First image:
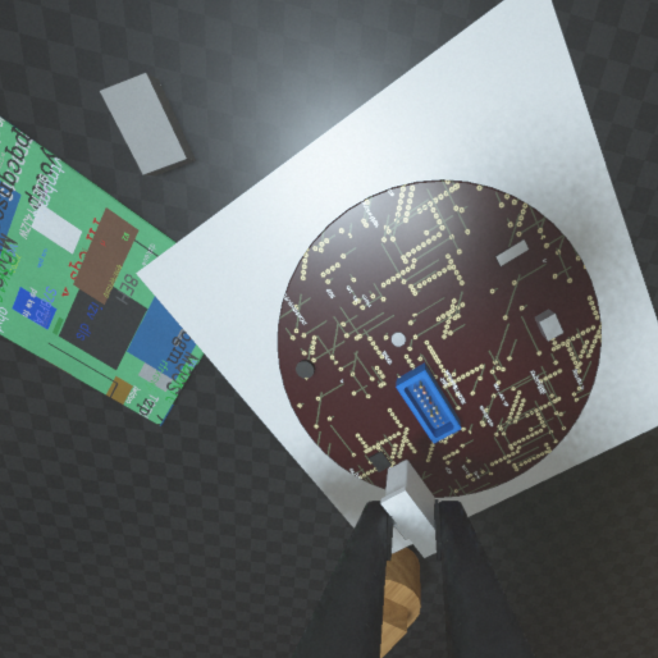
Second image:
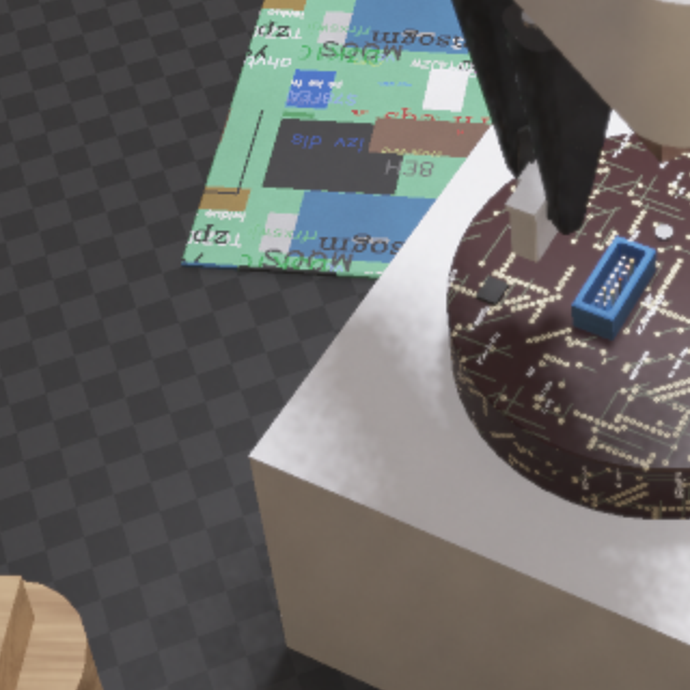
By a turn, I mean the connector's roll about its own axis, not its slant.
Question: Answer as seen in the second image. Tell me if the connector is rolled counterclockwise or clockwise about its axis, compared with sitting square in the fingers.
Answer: Counterclockwise

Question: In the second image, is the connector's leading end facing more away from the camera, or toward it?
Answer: Away

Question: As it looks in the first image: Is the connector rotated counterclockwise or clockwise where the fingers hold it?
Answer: Counterclockwise
